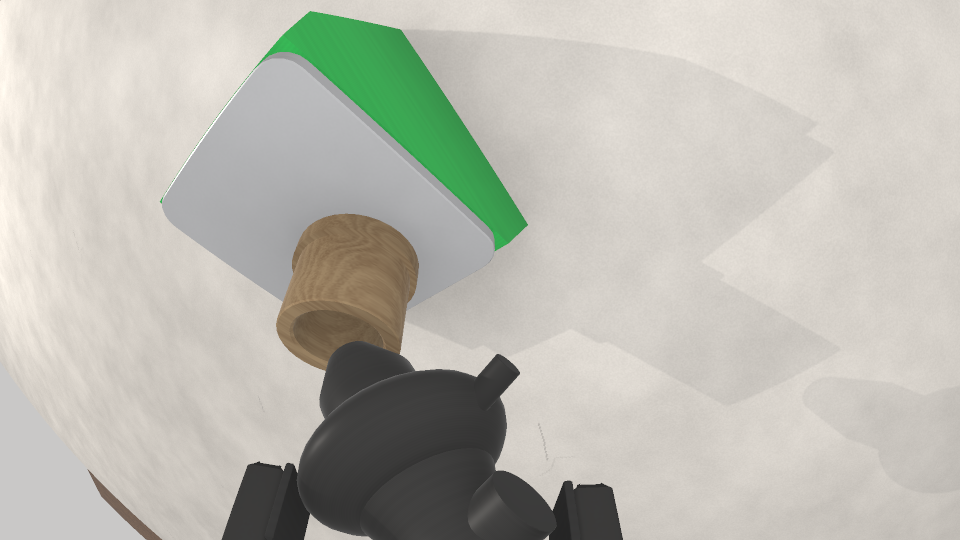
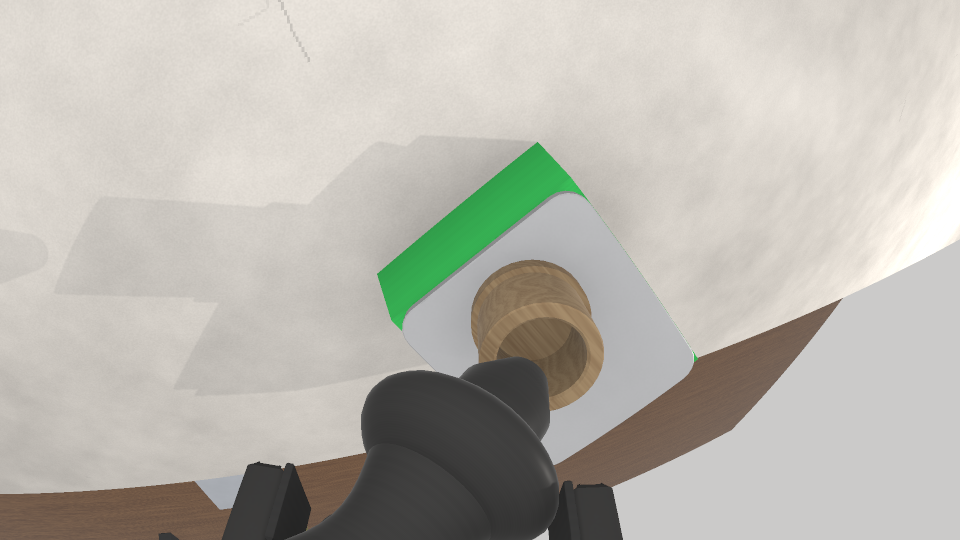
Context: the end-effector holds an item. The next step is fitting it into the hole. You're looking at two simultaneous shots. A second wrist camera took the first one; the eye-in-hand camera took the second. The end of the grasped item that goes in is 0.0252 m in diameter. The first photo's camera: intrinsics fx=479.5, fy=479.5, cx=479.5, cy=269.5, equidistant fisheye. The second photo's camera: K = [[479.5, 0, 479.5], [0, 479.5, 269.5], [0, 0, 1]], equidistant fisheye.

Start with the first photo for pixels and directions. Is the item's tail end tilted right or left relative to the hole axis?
Right
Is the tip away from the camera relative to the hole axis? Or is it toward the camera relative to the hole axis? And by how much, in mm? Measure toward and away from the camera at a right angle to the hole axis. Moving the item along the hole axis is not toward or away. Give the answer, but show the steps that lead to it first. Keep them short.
The first photo: tip at (352, 362), hole at (337, 341)
The second photo: tip at (523, 378), hole at (542, 361)
Let g be the gap along the axis, d the offset away from the first photo's camera, and s the offset to the right in the first photo
s ≈ 5.2 mm
In the first photo it looks 4.2 mm out along the axis: 0.83 g + 0.55 d - 0.01 s = 4.2
In the second photo it looks 3.0 mm out along the axis: 0.52 g - 0.69 d - 0.5 s = 3.0
Solving: g = 7.0 mm, d = -2.8 mm
Final answer: Toward, 2.8 mm
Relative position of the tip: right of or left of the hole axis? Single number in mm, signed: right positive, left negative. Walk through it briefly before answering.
Tip at (352, 362), hole at (337, 341)
Gap along the axis ≈ 7.0 mm
Pushed straight in, it lands at (357, 340)
Its miss has a component of 19.2 px right
Scale that way ≈ 3.68 px/mm
Offset = 19.2 / 3.68 = 5.2 mm
Final answer: +5.2
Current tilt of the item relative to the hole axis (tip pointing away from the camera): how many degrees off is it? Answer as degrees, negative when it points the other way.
+20
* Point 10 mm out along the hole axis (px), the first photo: (330, 372)
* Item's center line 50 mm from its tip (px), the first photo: (443, 520)
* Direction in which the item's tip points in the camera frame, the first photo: [-0.52, -0.50, 0.69]
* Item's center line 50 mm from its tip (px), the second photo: (408, 519)
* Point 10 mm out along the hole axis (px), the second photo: (547, 381)
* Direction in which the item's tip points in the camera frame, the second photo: [0.51, -0.41, 0.75]
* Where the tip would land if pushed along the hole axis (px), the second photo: (521, 365)
